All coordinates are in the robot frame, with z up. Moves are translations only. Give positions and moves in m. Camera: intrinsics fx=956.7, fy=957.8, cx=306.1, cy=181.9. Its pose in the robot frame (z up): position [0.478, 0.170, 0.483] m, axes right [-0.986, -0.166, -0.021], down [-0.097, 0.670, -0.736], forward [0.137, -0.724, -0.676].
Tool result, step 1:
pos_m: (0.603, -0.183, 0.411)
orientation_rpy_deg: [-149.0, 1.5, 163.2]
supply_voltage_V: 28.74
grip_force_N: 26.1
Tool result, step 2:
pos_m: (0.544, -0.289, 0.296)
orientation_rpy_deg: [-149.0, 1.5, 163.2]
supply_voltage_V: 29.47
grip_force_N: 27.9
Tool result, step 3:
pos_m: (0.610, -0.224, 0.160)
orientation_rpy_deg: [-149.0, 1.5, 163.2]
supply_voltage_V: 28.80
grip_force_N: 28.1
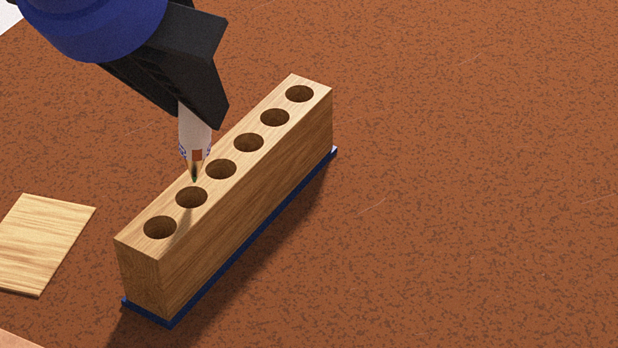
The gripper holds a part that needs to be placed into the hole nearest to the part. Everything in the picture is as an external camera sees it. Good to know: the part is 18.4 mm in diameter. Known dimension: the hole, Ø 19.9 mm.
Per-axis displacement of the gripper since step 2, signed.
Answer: (0.066, 0.065, -0.136)

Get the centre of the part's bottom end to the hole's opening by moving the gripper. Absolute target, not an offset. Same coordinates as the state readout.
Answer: (0.611, -0.219, 0.151)
